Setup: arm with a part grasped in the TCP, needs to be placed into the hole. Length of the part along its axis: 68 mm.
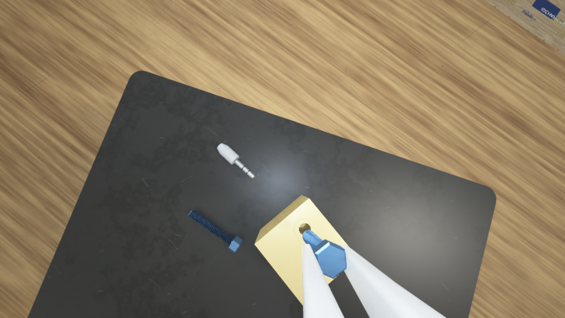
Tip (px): [308, 236]
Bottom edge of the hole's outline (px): [304, 235]
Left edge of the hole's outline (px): [298, 229]
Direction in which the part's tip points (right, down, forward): [-0.07, 0.13, 0.99]
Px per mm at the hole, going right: 1.1
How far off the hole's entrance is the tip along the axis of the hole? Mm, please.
Unclear when looking along the axis: probably 15 to 39 mm. A look from the side would help.
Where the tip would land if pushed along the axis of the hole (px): [304, 229]
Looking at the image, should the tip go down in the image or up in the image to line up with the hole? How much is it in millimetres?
0.6 mm up
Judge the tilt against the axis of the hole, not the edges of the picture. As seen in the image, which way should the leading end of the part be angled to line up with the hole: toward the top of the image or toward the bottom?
top
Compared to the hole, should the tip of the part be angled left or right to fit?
Right.
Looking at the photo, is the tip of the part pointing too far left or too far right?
It's pointing too far left.
